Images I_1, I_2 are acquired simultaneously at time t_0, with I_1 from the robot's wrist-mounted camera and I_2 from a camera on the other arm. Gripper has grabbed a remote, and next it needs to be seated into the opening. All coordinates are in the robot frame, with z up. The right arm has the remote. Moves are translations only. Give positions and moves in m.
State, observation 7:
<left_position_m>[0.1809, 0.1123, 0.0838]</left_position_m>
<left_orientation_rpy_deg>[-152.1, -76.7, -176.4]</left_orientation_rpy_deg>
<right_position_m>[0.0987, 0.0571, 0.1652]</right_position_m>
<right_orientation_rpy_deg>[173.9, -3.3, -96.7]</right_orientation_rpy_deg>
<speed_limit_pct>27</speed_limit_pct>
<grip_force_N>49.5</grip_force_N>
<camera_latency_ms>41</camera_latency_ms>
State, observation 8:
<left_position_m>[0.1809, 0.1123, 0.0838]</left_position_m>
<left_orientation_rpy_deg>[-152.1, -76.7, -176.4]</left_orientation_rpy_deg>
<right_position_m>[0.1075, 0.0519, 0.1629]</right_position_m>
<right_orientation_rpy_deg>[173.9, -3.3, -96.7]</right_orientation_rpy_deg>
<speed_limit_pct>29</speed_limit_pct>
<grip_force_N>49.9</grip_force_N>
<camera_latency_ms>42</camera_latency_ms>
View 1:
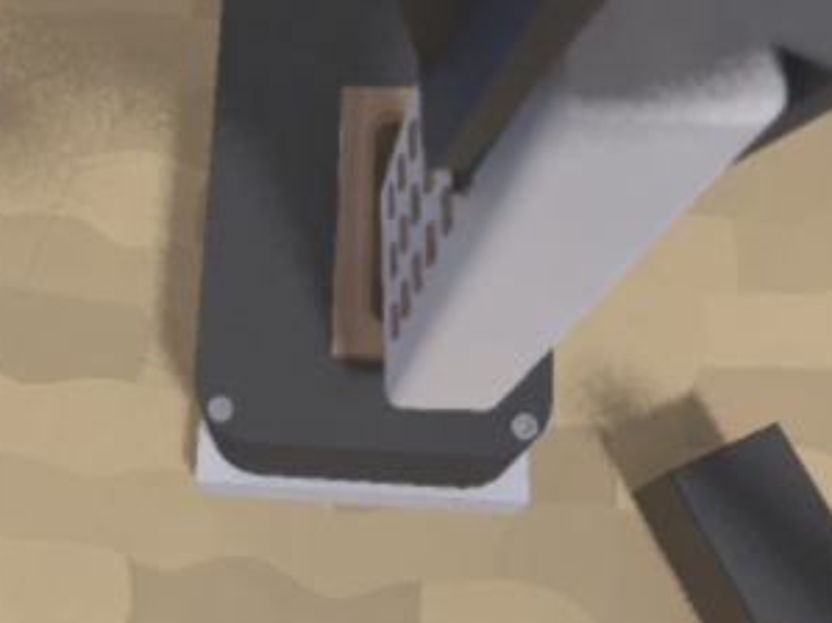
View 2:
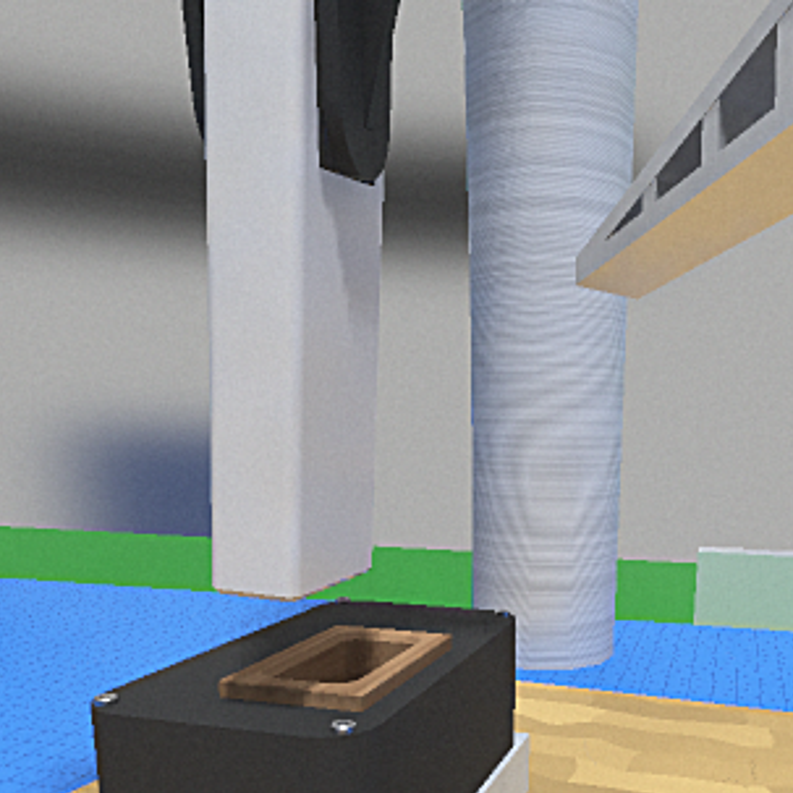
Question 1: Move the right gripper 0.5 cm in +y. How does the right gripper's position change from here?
[0.0000, 0.0050, 0.0000]

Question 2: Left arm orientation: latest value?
[-152.1, -76.7, -176.4]
